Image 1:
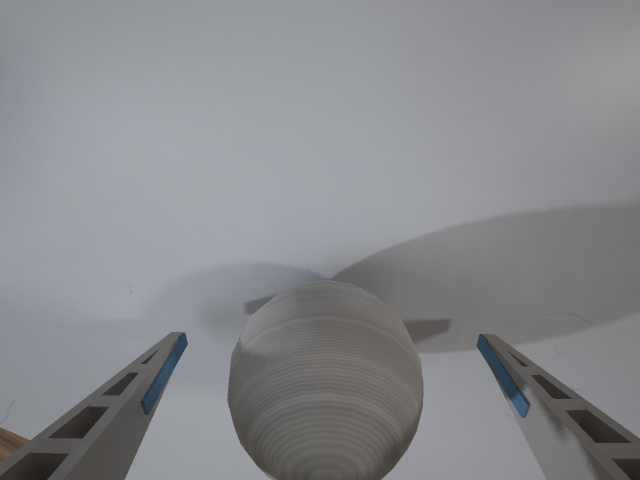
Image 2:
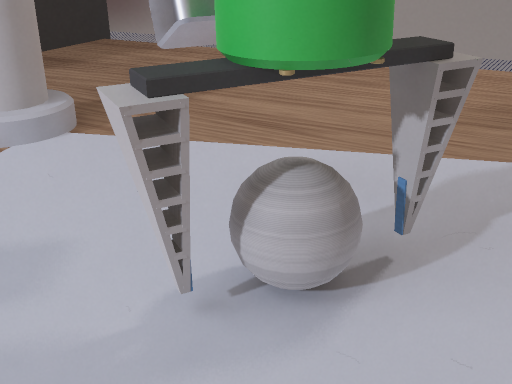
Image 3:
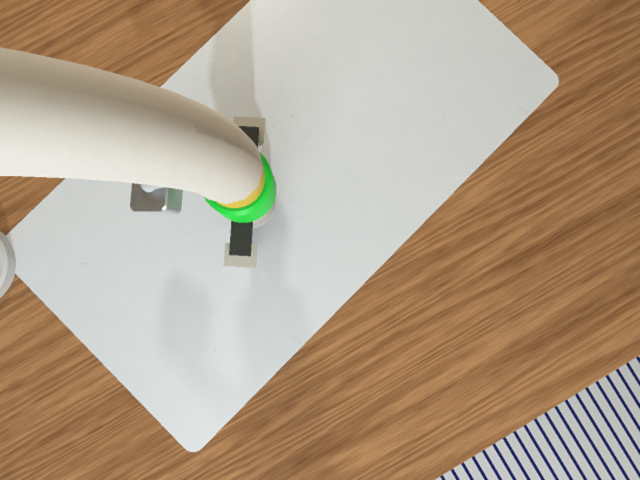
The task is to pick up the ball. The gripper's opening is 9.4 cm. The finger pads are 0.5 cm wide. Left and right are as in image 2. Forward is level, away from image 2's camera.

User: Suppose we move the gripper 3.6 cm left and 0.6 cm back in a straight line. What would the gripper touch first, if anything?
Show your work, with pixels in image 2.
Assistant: Path of the gripper's tip: [301, 258] to [210, 268]
Height above the table: 1.0 cm to 1.0 cm
After 2.5 cm, a finger hits the ball at [345, 204].
Answer: The ball
